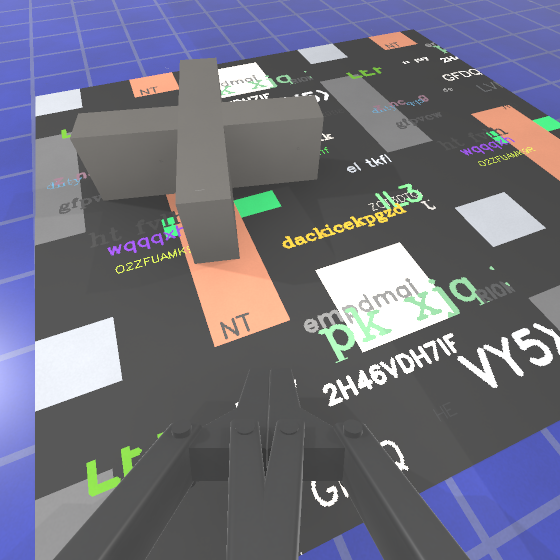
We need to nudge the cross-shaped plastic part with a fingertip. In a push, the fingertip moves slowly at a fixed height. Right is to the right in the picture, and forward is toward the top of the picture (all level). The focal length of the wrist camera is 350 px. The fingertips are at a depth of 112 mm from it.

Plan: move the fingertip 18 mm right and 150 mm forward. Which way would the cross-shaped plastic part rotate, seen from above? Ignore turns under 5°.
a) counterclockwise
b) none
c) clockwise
a
